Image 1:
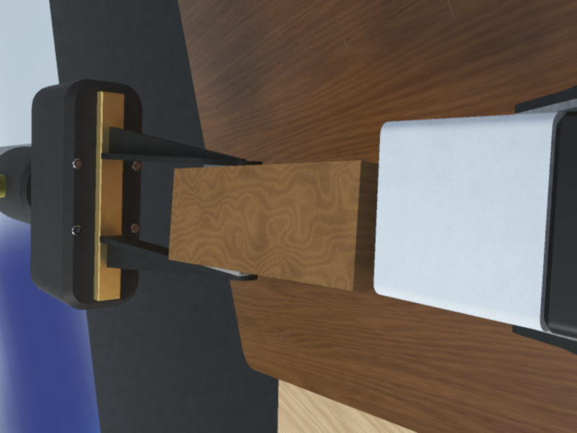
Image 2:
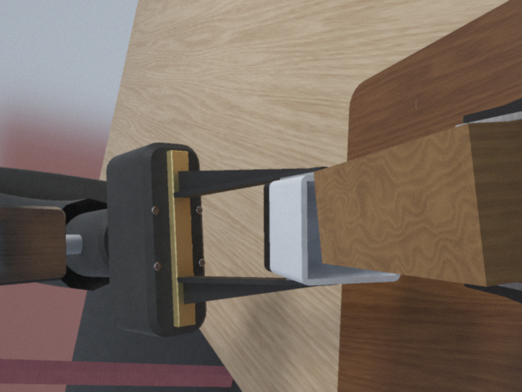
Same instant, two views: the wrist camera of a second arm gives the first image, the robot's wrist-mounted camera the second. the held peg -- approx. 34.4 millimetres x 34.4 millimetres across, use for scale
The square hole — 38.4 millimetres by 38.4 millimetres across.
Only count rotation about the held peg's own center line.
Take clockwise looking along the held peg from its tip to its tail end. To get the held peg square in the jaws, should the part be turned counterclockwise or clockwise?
Counterclockwise
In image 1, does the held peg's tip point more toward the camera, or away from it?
Toward
